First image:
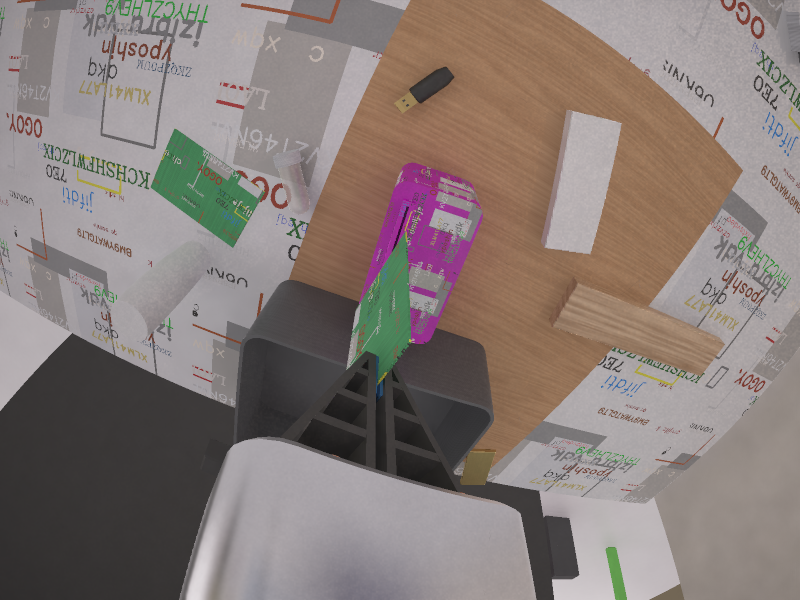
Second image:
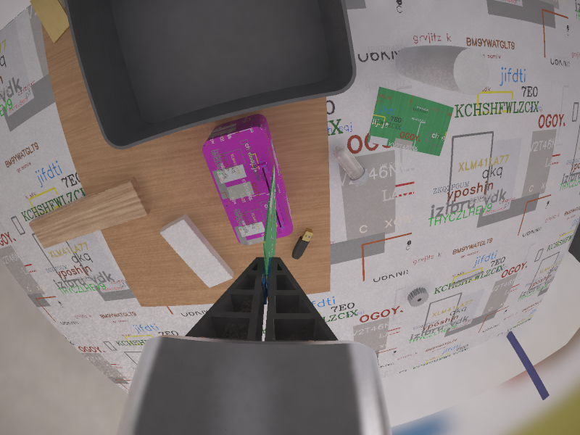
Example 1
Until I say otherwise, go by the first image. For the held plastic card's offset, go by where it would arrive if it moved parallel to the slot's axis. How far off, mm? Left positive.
4.0 mm
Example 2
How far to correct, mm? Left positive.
-4.0 mm
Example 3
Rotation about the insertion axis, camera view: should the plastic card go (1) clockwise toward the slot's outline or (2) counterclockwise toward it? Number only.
2
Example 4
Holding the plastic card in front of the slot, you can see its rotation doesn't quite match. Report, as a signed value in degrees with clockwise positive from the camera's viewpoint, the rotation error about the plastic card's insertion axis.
+13 degrees
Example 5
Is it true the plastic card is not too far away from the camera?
No
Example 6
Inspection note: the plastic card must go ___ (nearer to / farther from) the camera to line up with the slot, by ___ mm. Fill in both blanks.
Nearer to, 6.8 mm
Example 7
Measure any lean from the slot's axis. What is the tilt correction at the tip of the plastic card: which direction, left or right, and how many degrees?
Right, 5°
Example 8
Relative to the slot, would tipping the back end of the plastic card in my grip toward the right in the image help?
No
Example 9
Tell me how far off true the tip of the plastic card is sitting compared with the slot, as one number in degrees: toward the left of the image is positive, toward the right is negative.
5°
